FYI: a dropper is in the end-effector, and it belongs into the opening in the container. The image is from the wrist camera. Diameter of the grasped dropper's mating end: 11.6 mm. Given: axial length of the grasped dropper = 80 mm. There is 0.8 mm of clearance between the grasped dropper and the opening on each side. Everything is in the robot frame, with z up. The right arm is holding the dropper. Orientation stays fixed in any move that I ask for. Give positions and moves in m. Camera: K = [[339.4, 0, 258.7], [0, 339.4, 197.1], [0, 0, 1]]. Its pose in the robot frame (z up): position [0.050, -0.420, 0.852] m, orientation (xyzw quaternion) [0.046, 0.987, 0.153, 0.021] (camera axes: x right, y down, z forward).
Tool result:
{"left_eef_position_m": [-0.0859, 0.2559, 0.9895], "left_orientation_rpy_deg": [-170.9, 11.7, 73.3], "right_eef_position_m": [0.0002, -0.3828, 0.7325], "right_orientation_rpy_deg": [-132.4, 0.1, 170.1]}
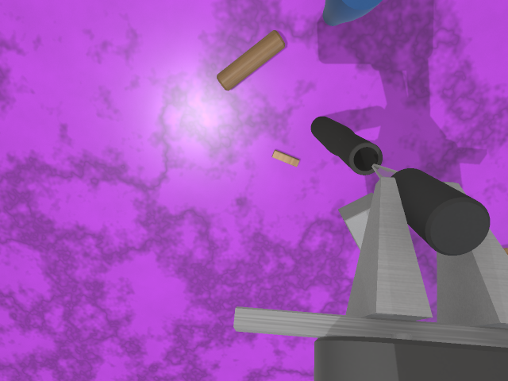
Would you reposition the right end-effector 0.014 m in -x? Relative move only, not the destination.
[-0.0140, 0.0000, 0.0000]
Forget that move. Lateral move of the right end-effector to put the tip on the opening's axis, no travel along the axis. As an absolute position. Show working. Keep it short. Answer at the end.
Now at [0.0002, -0.3828, 0.7325]
Move by [0.0002, -0.0006, 0.0000]
x: 0.0002 + 0.0002 = 0.0004
y: -0.3828 - 0.0006 = -0.3834
z: 0.7325 + 0.0000 = 0.7325
So: [0.0004, -0.3834, 0.7325]
